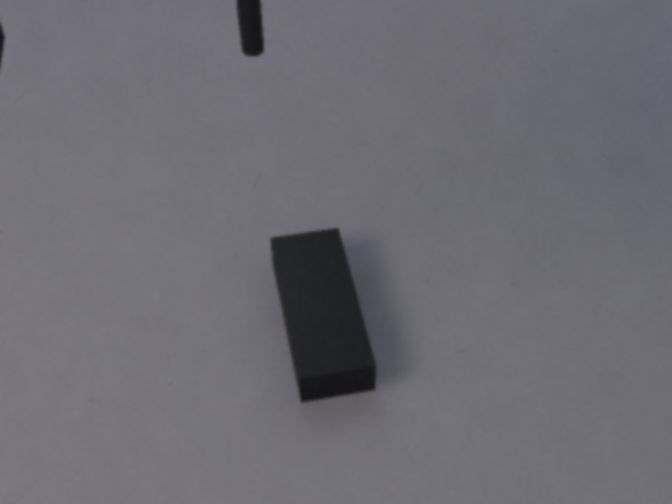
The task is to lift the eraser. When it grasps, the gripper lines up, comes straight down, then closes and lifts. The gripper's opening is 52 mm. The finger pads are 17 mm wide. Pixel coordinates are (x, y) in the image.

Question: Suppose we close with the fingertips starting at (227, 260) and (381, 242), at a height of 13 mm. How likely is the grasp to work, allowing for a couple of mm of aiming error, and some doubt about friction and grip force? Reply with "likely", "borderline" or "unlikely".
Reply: borderline
